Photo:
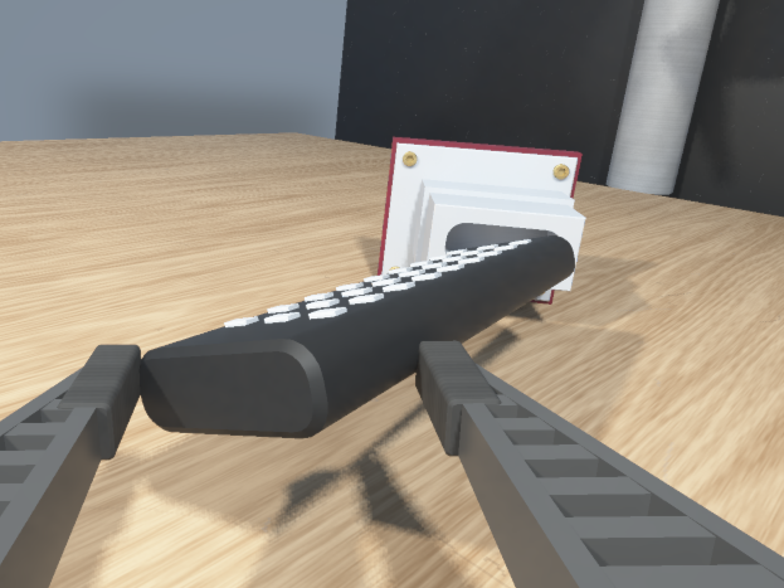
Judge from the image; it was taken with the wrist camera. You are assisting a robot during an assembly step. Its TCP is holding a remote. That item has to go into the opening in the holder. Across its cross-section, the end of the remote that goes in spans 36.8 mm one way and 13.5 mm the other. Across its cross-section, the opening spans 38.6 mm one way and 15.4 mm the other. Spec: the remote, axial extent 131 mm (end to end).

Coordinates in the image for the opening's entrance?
[503, 248]
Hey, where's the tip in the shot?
[511, 263]
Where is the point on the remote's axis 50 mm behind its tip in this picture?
[445, 292]
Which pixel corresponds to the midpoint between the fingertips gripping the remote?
[279, 366]
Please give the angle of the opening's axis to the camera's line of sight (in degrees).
18.7°
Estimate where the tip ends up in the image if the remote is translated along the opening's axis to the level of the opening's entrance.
[497, 242]
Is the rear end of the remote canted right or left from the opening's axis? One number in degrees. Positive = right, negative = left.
-29.3
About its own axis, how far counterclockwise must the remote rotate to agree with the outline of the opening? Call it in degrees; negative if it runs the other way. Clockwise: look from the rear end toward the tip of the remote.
-20.5
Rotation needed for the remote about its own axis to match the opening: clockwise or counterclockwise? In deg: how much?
clockwise, 20.5°
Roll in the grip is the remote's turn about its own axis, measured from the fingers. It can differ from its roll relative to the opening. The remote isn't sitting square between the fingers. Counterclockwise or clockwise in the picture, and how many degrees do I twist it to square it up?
Clockwise, 13.3°
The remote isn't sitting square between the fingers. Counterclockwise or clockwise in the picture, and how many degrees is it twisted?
Counterclockwise, 13.3°
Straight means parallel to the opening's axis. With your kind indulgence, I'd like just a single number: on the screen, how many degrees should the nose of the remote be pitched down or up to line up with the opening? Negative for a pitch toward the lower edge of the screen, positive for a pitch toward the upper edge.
+5.3°
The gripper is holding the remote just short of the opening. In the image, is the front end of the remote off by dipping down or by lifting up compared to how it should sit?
down
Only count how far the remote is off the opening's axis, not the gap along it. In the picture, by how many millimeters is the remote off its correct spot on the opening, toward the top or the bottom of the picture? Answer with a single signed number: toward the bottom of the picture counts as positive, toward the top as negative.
-2 mm
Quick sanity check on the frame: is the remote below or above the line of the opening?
Above
